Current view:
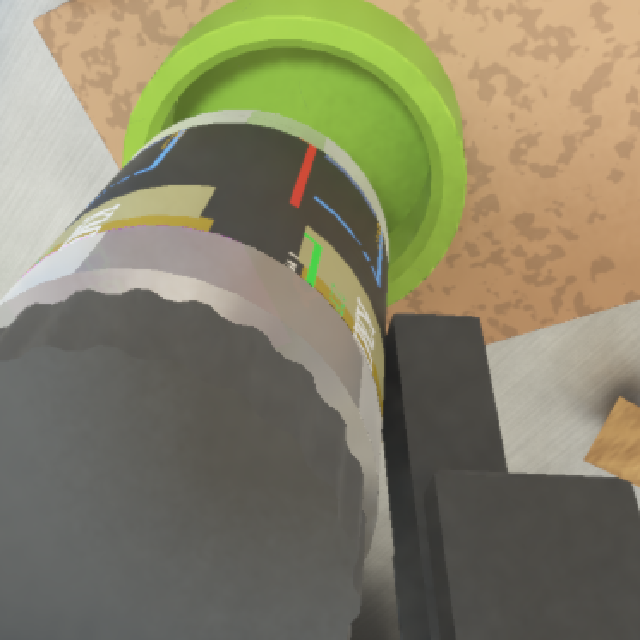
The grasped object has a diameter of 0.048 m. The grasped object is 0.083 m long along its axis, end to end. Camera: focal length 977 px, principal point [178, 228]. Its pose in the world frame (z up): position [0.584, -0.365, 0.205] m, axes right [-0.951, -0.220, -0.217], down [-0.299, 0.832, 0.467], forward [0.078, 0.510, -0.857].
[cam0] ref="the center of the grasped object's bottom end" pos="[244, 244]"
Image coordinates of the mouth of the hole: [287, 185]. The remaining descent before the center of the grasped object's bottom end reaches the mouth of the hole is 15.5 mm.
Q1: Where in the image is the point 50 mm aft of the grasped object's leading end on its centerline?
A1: [184, 389]

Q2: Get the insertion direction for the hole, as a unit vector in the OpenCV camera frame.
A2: [0.22, -0.47, 0.86]

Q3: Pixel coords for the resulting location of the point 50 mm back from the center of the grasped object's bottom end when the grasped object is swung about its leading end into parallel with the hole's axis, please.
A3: [181, 435]

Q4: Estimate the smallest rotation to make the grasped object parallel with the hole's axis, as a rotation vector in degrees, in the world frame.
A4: [-8, -2, 0]

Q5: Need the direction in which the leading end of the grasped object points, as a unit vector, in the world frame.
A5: [-0.03, 0.14, -0.99]

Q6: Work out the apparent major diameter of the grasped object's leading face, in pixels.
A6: 259 px

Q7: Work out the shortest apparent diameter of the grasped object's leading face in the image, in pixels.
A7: 237 px

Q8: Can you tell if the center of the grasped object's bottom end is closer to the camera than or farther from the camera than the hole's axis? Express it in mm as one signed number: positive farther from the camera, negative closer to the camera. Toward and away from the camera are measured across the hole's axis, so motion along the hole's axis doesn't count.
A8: 5

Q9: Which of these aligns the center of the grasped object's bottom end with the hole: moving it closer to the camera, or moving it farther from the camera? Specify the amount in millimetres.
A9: Closer, 5 mm

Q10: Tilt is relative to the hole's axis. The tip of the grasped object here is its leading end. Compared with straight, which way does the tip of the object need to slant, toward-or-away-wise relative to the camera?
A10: Toward the camera

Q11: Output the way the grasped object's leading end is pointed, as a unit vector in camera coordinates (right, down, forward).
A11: [0.21, -0.34, 0.92]

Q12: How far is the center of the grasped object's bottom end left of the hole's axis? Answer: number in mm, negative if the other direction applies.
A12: 4

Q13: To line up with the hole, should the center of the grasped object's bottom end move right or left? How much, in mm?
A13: Right, 4 mm

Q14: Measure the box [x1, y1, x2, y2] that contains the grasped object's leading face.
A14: [120, 118, 376, 360]
